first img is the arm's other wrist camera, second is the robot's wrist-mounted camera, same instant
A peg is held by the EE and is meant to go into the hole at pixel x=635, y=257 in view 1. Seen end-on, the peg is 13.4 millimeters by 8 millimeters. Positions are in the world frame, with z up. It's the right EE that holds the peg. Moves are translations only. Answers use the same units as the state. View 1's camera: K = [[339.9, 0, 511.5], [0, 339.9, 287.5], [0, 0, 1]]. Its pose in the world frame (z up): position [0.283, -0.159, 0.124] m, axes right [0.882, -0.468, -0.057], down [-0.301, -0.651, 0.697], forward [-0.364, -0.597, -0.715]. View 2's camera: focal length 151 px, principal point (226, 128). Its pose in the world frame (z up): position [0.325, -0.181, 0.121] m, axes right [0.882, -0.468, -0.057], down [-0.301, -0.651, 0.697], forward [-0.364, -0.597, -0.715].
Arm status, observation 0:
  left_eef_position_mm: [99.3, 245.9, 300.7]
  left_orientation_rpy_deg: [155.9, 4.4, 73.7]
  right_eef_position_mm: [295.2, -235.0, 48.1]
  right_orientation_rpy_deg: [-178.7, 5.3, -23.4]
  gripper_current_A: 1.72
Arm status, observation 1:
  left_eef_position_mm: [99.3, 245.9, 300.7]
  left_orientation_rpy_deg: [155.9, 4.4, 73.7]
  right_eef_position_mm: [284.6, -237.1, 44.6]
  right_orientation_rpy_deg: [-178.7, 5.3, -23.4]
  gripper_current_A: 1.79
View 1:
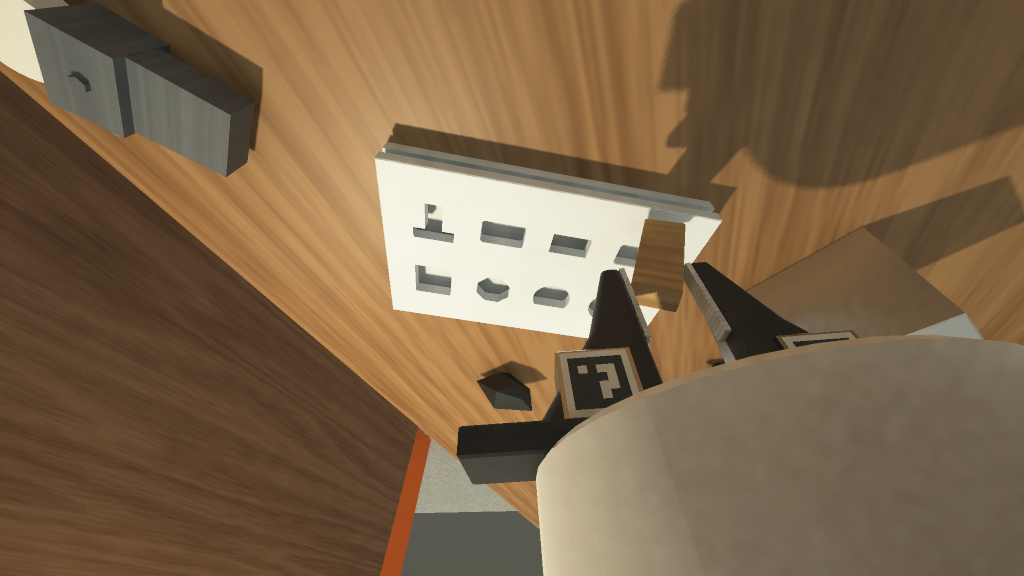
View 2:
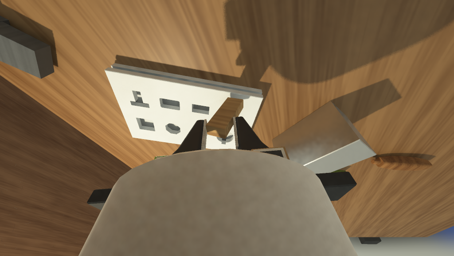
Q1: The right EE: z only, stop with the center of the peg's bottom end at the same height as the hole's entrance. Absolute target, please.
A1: [284.6, -237.1, 38.7]

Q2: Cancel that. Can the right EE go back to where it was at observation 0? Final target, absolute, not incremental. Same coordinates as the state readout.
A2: [295.2, -235.0, 48.1]
